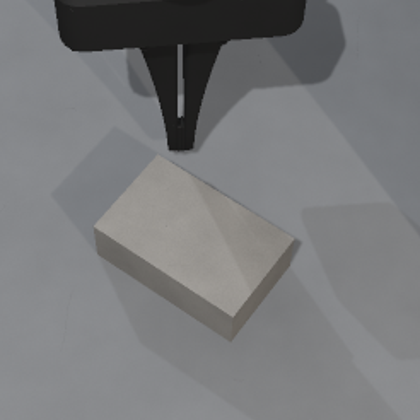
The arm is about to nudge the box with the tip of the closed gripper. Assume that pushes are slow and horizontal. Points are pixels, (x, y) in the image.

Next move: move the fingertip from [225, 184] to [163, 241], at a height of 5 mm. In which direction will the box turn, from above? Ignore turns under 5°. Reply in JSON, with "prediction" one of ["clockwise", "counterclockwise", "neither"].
{"prediction": "counterclockwise"}
